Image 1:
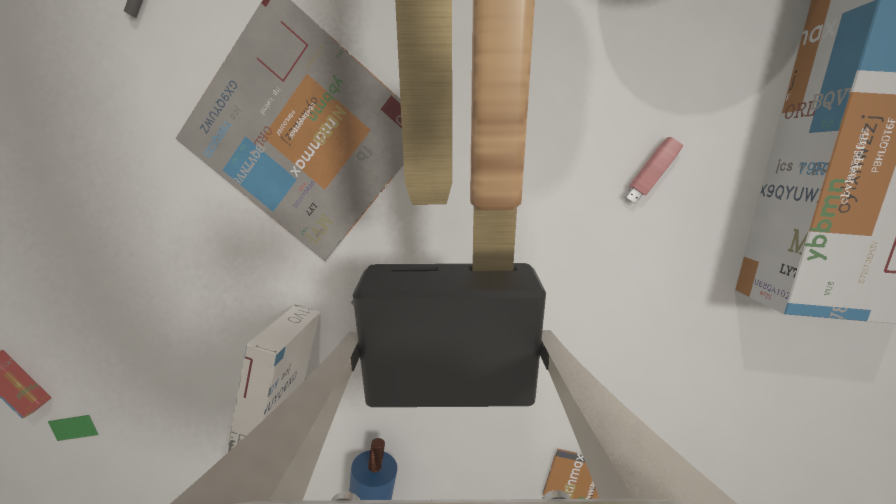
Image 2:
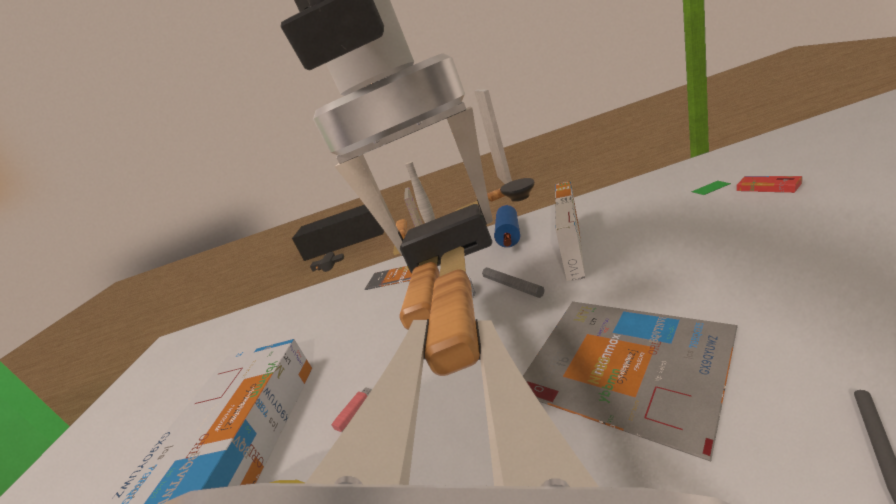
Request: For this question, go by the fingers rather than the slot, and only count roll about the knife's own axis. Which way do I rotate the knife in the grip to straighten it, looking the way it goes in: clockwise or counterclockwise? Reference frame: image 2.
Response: clockwise
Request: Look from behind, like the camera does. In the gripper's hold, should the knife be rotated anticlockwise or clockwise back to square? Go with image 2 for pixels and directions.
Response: It should be rotated clockwise by 25 degrees.
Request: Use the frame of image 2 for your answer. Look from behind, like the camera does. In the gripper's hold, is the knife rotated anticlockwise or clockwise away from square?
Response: It's rotated anticlockwise by 25 degrees.
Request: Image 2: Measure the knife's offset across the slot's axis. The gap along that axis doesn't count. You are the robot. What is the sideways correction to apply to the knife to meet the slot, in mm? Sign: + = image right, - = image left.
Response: +10.1 mm
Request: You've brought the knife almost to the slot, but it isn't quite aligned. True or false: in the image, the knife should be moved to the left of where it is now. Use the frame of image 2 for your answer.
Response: False
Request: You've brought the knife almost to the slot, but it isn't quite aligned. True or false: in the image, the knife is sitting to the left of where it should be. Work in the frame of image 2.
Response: True
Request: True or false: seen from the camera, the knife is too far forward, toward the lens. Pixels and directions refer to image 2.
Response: True
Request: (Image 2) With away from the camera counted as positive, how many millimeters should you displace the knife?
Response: 6.5 mm
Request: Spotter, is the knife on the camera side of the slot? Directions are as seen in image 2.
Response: Yes
